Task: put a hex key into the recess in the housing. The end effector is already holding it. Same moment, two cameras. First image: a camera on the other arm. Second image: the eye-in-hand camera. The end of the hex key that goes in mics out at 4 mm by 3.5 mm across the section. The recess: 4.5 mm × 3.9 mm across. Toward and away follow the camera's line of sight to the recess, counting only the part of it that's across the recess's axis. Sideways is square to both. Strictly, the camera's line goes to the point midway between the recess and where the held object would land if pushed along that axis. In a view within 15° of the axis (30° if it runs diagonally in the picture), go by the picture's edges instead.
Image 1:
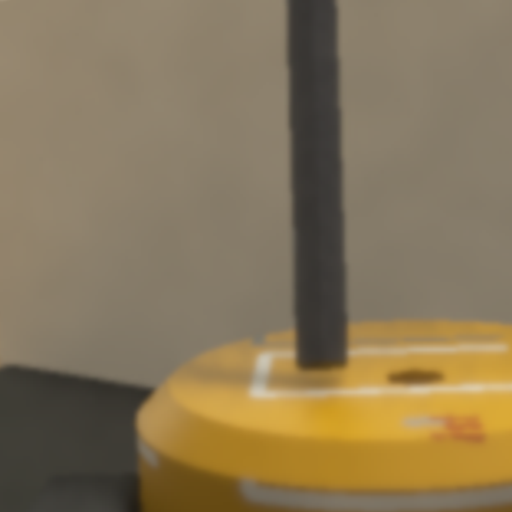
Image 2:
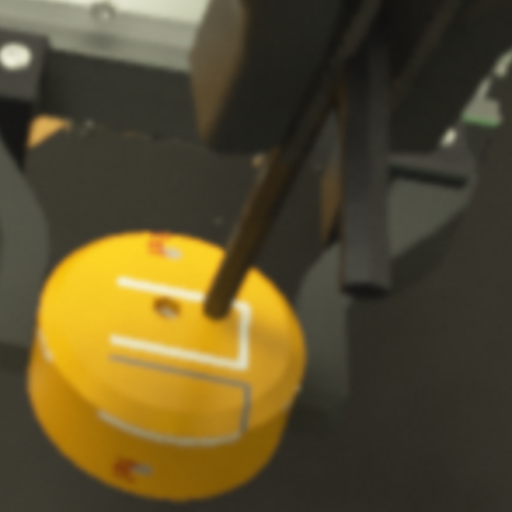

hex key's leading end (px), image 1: (322, 368)
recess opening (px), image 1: (415, 377)
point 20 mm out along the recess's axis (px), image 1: (407, 80)
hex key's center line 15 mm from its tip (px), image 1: (315, 152)
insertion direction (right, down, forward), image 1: [0.04, 0.98, 0.20]
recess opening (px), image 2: (166, 307)
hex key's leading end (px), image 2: (214, 309)
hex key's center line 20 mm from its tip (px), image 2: (240, 254)
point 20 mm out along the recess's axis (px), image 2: (194, 205)
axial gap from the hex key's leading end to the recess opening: 1.0 mm
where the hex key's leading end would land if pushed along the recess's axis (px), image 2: (213, 314)
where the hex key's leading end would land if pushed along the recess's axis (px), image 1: (322, 382)

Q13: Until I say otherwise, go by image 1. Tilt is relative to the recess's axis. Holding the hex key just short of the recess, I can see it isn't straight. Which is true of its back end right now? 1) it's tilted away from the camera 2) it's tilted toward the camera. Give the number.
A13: 1

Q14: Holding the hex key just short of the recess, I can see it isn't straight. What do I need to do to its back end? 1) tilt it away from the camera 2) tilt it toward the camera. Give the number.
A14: 2

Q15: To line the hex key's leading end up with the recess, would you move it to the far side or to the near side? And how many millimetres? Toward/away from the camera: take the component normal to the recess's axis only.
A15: 0.5 mm to the far side

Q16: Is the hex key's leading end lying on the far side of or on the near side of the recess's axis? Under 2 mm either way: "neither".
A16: neither
